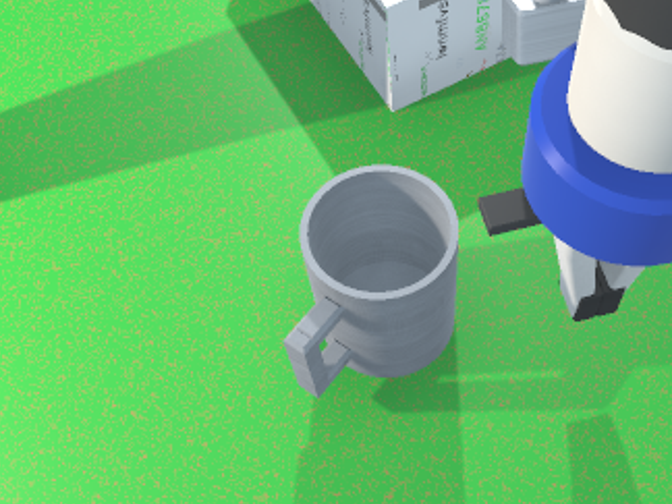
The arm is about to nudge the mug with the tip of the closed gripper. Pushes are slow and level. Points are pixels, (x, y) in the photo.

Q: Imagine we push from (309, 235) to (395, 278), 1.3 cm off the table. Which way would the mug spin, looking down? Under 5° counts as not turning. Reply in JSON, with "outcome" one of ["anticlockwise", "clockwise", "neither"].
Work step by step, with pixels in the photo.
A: In the photo, it goes mostly right.
The center of mass is at (376, 292). Projected to the push's height, it's at (379, 314).
The push's line passes above the center of mass.
Pushing right, above the center of mass, turns it clockwise.
Answer: {"outcome": "clockwise"}
